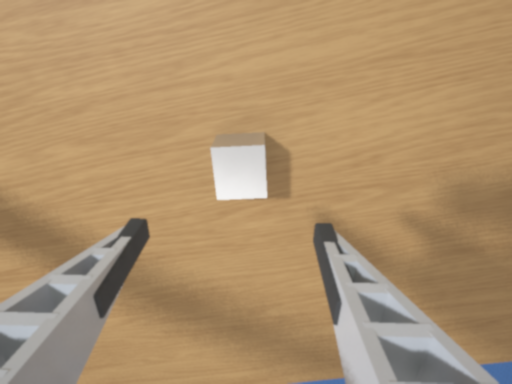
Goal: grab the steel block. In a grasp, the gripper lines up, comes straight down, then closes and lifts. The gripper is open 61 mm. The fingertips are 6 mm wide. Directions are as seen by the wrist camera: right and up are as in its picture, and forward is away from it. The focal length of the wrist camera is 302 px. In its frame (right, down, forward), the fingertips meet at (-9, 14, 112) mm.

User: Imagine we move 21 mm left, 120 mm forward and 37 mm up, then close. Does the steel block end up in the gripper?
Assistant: No.

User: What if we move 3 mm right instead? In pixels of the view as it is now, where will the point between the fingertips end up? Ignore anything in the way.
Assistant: (238, 230)

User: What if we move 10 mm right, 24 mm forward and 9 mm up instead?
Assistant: (258, 203)

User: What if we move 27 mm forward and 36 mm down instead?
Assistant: (235, 301)

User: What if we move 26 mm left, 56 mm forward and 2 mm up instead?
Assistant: (193, 213)
